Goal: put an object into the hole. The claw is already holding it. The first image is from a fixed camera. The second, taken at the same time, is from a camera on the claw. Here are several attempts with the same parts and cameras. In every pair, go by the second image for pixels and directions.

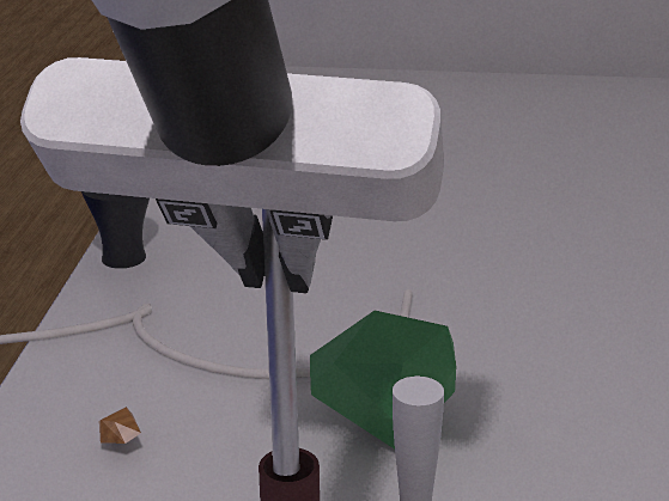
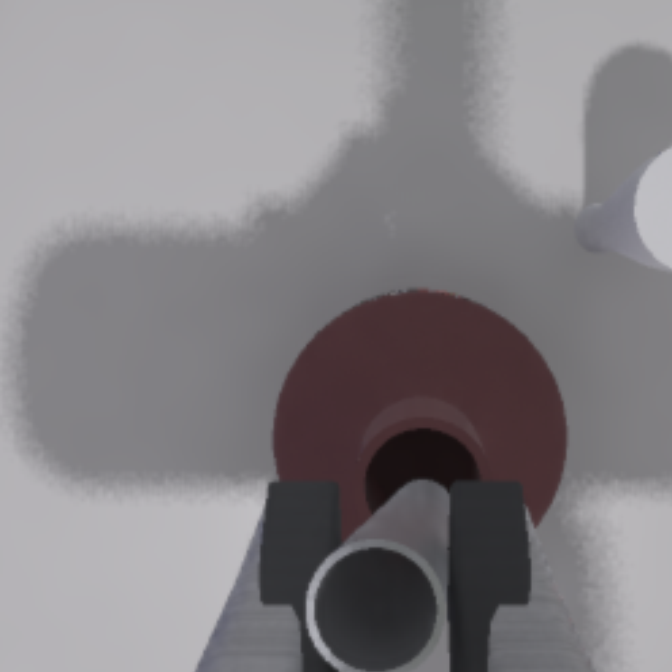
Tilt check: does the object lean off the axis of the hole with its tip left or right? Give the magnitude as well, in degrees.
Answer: Right, 2°
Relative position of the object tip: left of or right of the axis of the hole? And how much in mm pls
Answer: 0.0 mm
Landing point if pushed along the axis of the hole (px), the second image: (422, 508)
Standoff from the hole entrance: 1.4 mm

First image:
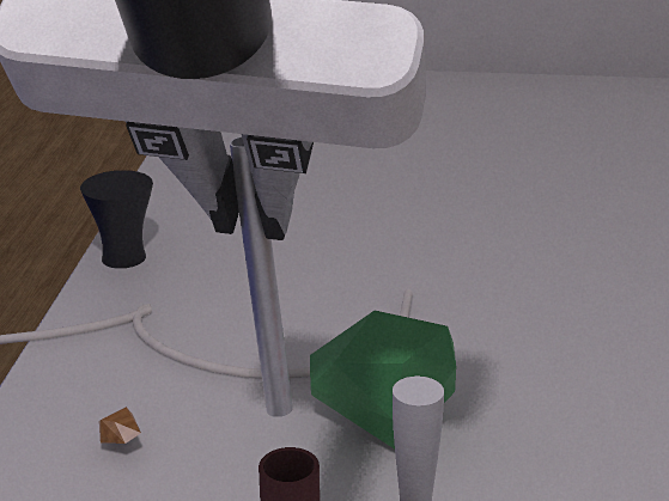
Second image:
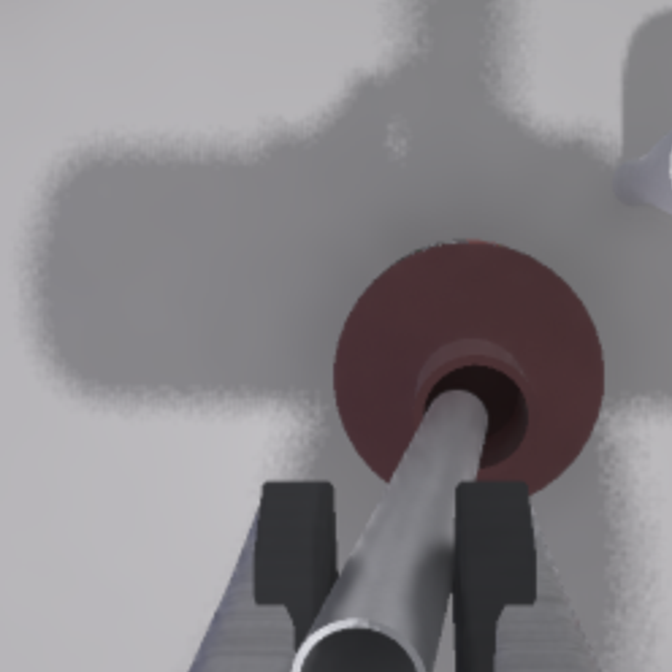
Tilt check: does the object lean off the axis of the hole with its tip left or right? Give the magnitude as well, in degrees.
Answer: Right, 5°
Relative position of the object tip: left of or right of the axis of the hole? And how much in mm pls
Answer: Left, 3.9 mm
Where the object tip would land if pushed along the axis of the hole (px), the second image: (455, 398)
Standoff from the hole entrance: 24.0 mm

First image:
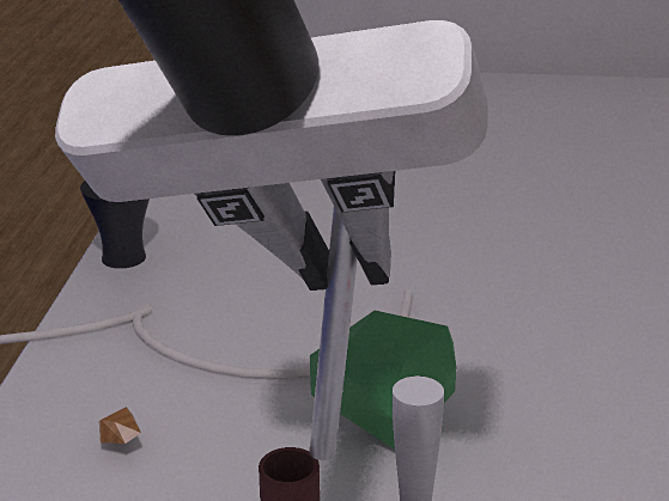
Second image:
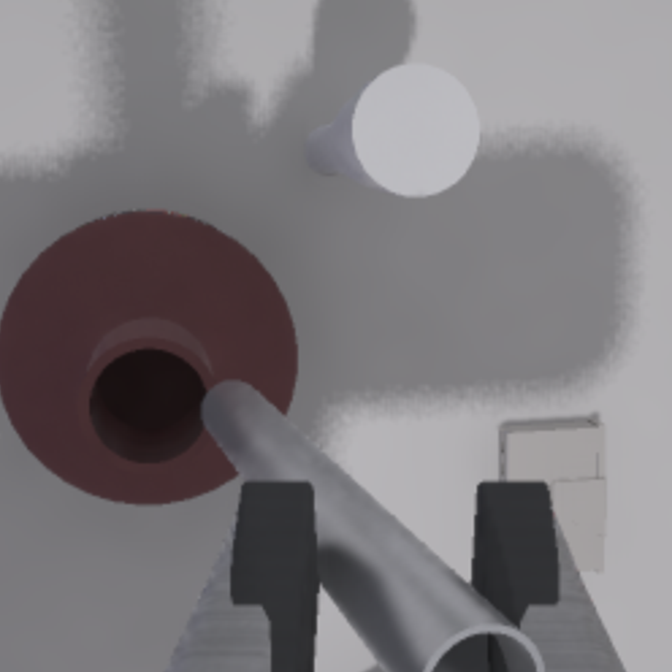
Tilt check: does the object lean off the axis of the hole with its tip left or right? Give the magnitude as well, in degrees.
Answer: Left, 6°
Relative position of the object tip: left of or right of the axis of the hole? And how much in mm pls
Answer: Right, 13.6 mm
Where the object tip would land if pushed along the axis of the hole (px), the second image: (229, 401)
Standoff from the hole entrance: 8.3 mm

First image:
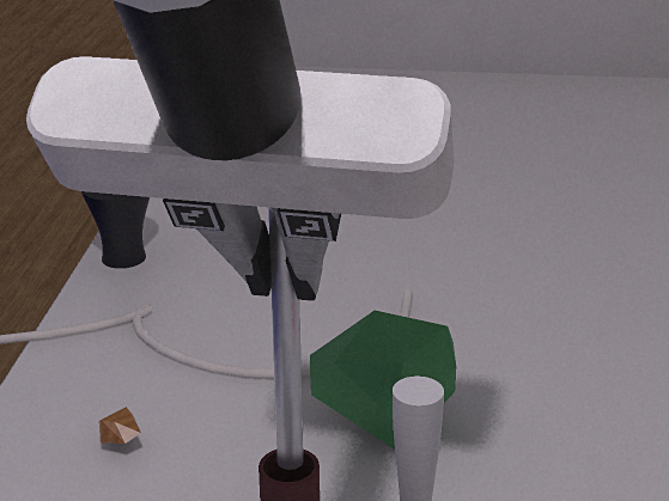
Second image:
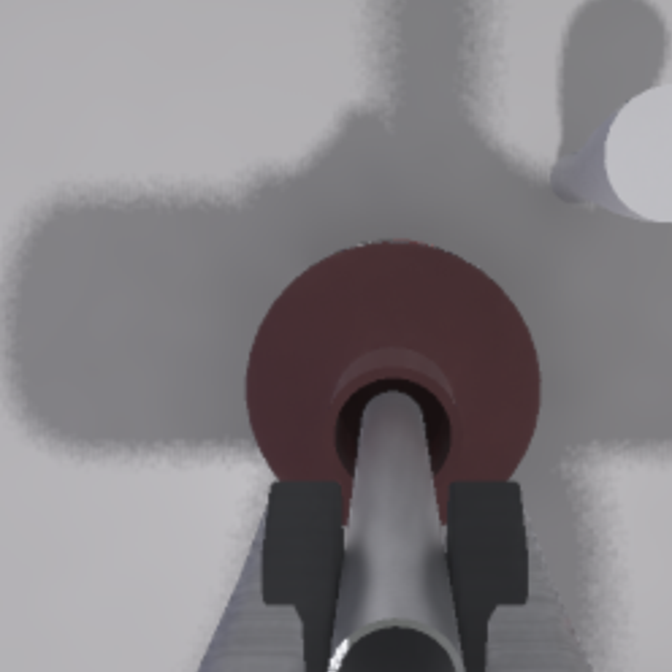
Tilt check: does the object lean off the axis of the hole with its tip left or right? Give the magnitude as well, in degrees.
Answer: 0°
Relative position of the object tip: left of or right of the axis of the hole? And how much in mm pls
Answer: Left, 0.1 mm
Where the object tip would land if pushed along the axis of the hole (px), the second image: (392, 421)
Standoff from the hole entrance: 0.2 mm
